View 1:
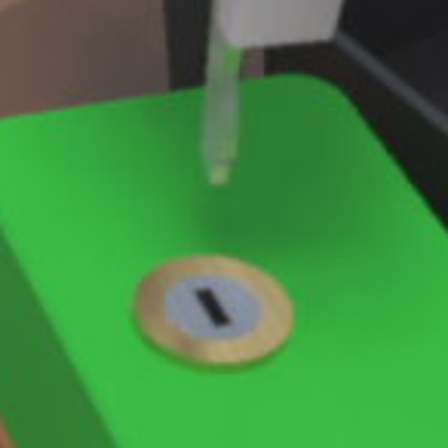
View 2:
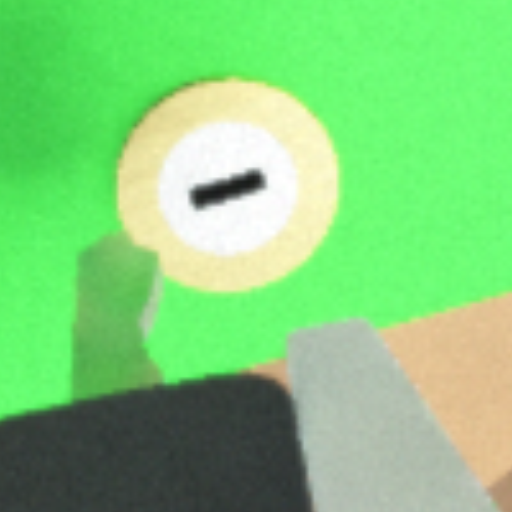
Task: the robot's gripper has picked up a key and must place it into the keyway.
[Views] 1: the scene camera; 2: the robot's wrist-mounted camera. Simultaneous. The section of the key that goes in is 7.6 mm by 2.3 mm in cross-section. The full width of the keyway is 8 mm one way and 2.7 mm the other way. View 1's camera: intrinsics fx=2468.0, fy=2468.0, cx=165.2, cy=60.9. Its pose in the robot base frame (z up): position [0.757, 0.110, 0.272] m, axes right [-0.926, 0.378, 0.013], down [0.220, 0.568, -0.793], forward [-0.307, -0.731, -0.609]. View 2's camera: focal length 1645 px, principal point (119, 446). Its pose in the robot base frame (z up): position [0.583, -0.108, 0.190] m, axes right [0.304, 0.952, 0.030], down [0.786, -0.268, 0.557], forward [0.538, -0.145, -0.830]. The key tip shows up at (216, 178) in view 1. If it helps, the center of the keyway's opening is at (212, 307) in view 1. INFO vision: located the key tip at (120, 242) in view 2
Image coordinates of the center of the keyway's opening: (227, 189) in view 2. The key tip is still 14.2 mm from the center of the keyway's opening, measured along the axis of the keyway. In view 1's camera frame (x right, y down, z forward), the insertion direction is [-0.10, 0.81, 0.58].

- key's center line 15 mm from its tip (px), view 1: (223, 90)
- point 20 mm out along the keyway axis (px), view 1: (229, 193)
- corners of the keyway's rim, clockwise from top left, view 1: (192, 290), (210, 287), (233, 324), (214, 328)
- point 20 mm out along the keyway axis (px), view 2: (240, 265)
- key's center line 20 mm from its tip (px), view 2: (120, 343)
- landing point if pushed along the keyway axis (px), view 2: (120, 190)
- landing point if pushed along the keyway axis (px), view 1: (204, 257)
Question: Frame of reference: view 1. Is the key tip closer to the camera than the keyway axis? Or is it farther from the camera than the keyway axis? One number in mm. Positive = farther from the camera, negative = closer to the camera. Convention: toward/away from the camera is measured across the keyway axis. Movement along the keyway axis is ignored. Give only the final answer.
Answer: 10.5
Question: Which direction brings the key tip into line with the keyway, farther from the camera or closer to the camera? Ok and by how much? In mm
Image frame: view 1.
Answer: 10.5 mm closer
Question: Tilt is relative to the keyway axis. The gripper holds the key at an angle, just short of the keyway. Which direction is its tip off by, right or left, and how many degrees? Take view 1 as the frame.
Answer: Right, 2.7 degrees
